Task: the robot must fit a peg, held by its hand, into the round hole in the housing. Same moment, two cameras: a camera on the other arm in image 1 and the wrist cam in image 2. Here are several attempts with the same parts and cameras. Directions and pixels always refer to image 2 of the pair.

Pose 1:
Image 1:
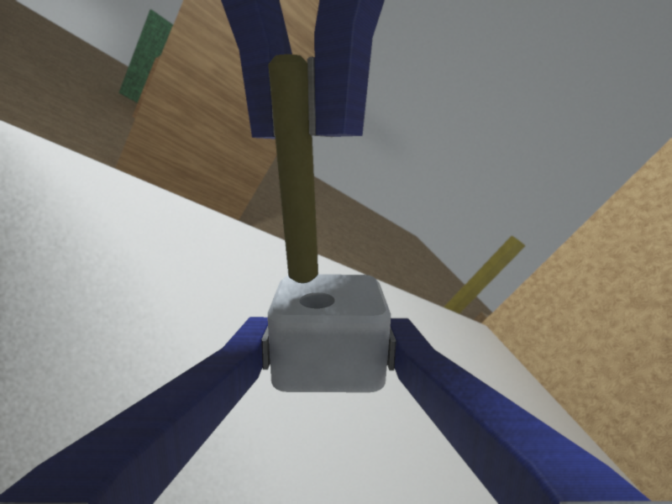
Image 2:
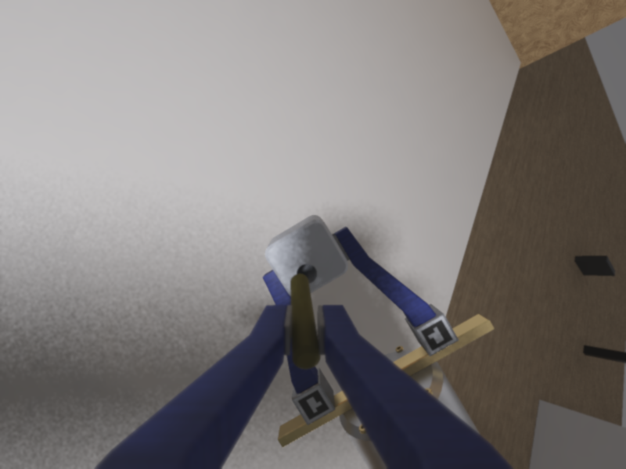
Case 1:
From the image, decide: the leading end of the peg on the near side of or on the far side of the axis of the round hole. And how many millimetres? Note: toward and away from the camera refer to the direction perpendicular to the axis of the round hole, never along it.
1.1 mm to the far side
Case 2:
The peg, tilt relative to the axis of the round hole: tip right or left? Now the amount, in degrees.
1.6 degrees left
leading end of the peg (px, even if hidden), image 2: (299, 280)
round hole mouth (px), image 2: (306, 273)

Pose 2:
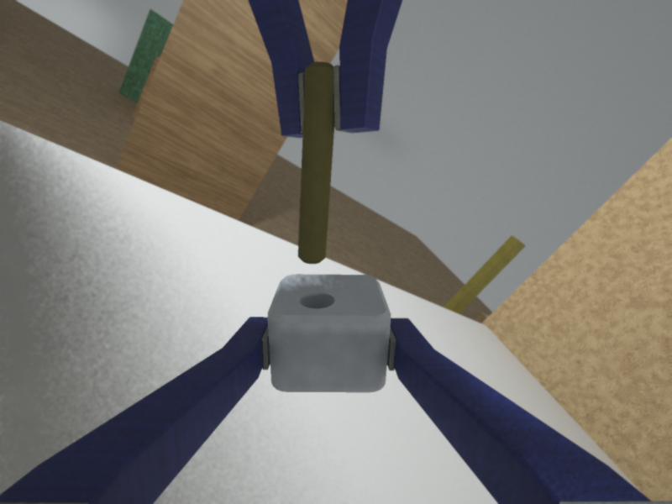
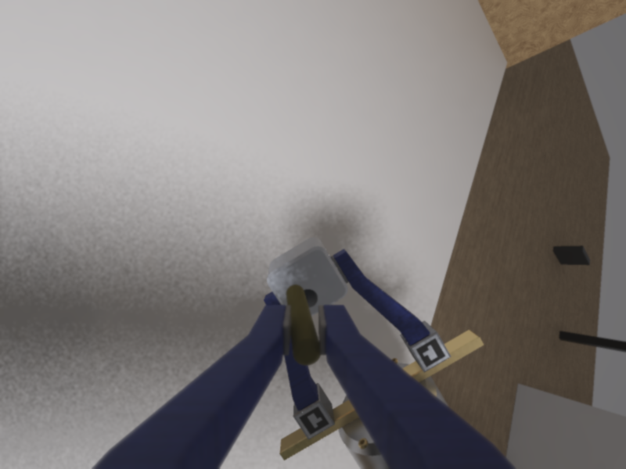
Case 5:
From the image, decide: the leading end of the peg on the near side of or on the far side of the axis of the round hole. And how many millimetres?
7.8 mm to the near side
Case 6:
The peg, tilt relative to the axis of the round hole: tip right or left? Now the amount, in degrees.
2.5 degrees left
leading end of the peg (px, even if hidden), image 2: (294, 292)
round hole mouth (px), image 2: (307, 298)

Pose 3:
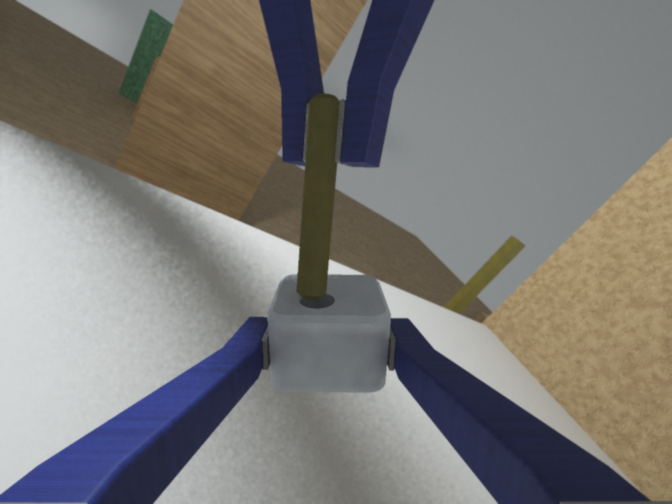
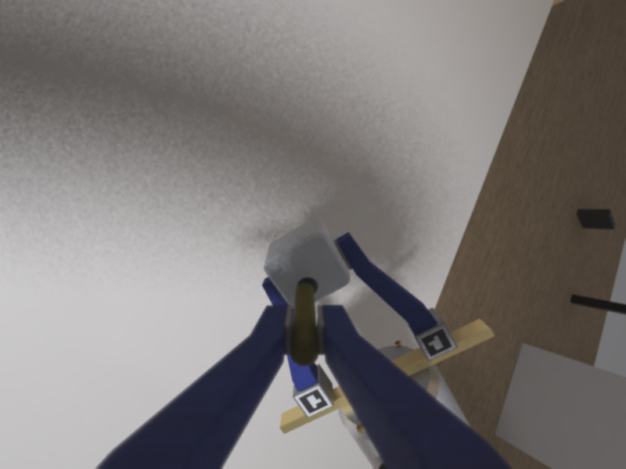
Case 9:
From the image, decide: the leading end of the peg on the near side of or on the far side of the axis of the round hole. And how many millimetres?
1.2 mm to the far side
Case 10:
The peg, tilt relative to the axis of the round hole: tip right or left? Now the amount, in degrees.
0.7 degrees right
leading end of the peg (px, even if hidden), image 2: (304, 290)
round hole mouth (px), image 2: (307, 286)

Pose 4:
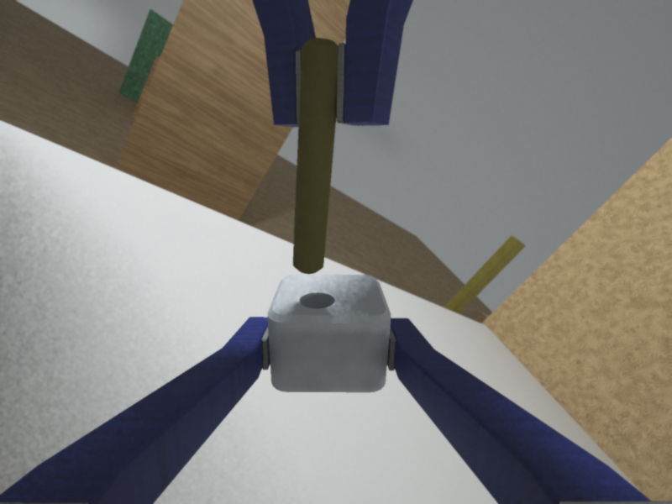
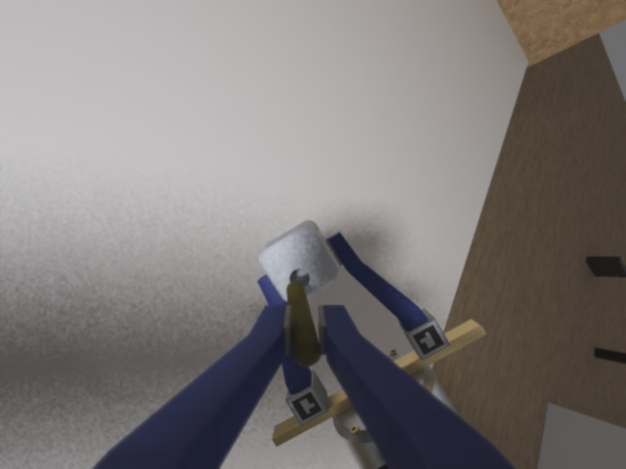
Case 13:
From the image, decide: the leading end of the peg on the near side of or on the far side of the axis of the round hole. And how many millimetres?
1.7 mm to the far side
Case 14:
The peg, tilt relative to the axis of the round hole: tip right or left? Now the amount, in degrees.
6.0 degrees left
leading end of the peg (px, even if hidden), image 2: (295, 288)
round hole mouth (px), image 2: (299, 278)

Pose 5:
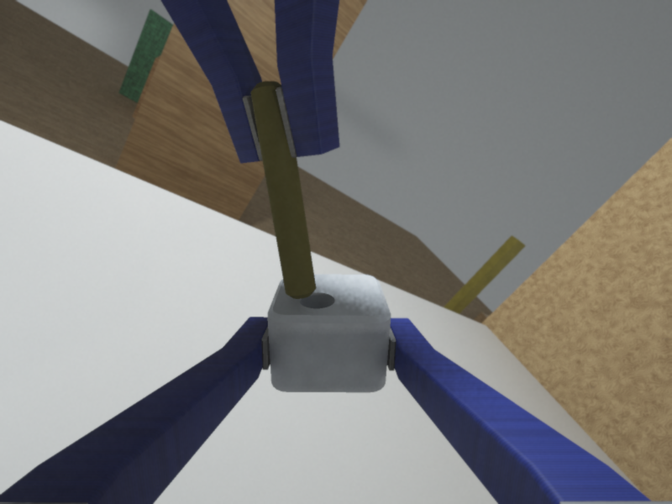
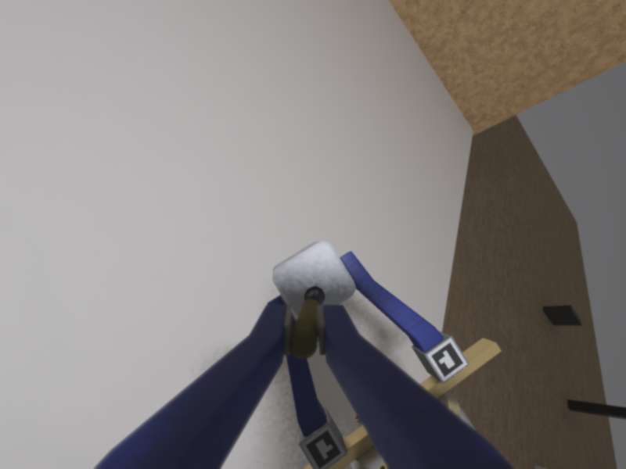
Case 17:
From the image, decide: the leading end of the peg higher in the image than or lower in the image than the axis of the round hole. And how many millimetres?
4.3 mm lower
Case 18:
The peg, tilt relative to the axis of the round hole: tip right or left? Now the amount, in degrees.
10.0 degrees right
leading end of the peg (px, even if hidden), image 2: (310, 307)
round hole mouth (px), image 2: (314, 296)

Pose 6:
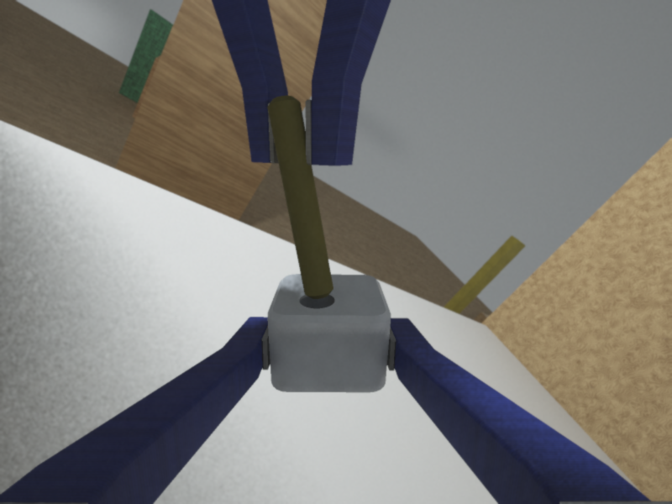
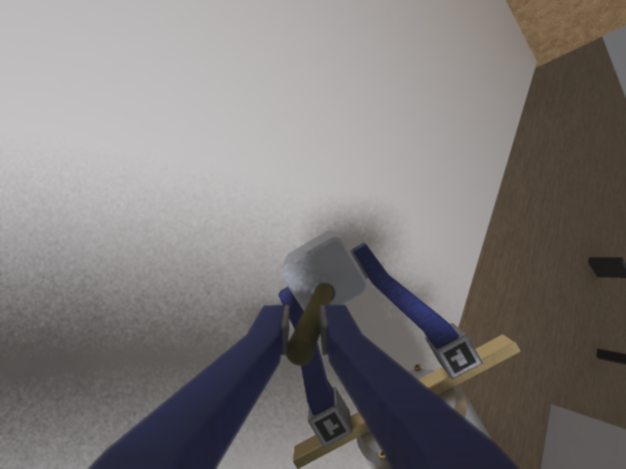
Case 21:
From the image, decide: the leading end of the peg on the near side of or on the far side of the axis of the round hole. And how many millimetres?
1.7 mm to the near side
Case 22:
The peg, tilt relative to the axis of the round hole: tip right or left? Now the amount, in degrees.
11.9 degrees right
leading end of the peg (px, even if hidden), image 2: (324, 290)
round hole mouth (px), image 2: (324, 293)
